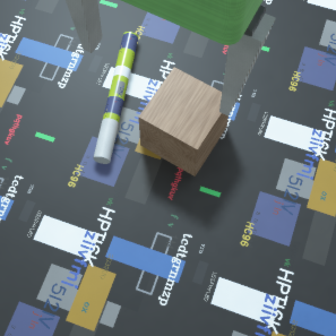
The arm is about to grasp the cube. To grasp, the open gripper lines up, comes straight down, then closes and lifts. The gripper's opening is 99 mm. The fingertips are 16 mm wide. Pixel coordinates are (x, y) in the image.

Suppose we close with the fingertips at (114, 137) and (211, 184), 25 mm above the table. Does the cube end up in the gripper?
No.
